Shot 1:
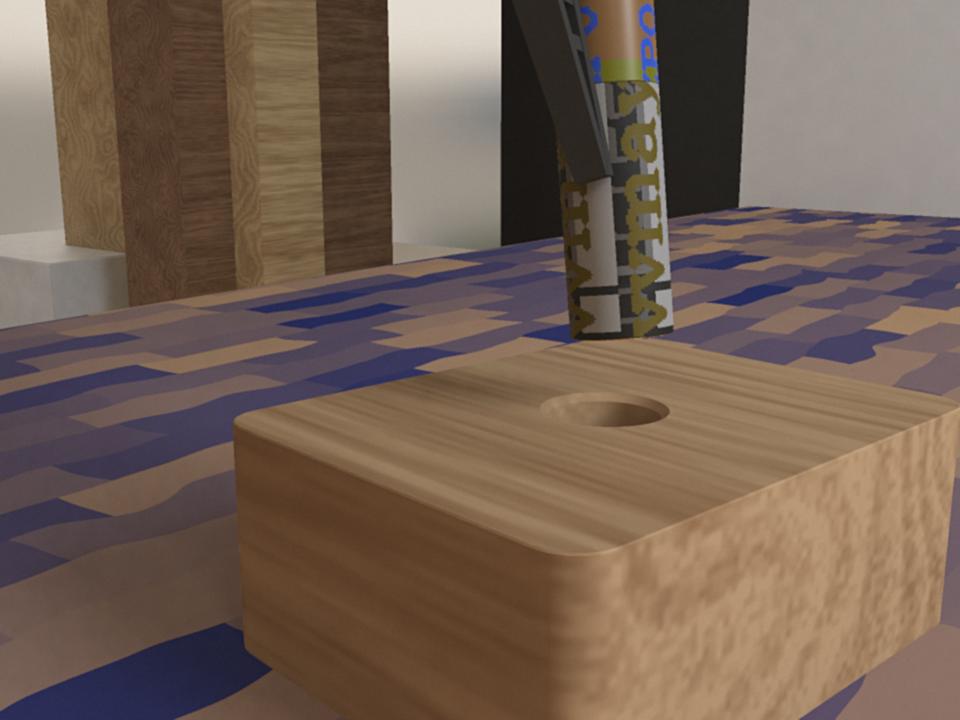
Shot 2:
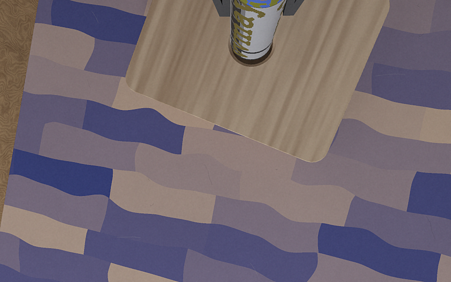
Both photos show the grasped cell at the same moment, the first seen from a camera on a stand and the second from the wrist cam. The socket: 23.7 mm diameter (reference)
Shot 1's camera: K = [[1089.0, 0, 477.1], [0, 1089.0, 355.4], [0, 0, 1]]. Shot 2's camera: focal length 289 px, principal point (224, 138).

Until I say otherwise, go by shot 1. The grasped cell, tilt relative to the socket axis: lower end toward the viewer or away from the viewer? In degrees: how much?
7° toward

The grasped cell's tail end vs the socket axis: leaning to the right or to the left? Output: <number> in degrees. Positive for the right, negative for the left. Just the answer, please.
-5

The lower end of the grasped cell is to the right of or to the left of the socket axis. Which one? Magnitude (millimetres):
3.2 mm right

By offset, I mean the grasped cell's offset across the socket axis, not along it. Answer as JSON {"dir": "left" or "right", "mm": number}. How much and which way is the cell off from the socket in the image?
{"dir": "right", "mm": 3.2}

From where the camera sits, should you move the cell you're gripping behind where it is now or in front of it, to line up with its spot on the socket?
Behind

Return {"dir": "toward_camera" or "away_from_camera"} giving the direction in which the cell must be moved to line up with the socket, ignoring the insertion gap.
{"dir": "away_from_camera"}
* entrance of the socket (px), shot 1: (604, 408)
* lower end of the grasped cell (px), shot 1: (621, 336)
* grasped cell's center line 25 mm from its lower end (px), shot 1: (613, 213)
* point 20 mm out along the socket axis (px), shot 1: (606, 314)
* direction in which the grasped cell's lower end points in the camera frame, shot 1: [0.08, 0.99, 0.09]
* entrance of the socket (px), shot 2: (251, 42)
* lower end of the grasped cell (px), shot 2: (250, 40)
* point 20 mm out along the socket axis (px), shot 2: (251, 30)
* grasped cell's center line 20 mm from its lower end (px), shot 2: (253, 21)
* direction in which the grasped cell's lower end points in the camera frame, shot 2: [0.02, 0.09, 1.00]
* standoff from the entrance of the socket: 15.8 mm
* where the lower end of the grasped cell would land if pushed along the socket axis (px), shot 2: (251, 48)
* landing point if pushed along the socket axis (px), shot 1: (619, 410)
